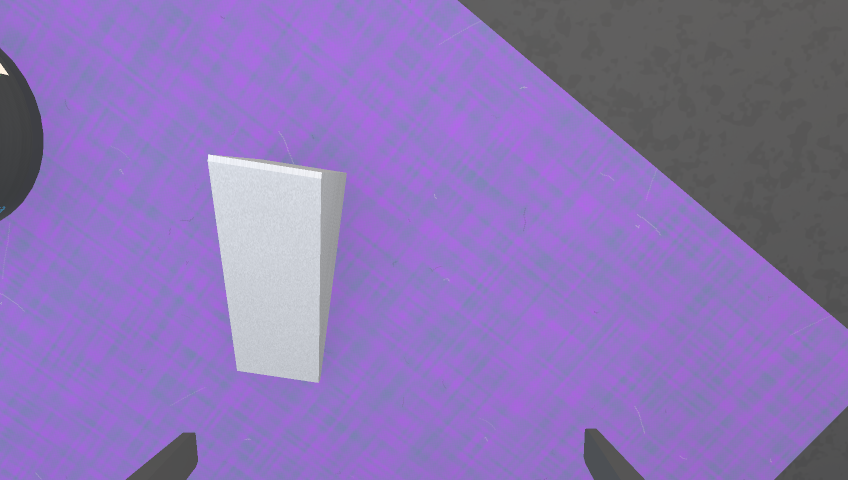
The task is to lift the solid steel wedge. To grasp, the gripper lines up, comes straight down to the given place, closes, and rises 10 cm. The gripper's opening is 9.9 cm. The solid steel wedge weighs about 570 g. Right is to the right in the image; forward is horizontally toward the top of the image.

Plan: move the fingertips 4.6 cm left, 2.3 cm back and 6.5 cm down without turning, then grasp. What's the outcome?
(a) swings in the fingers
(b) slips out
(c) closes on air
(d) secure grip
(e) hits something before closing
c
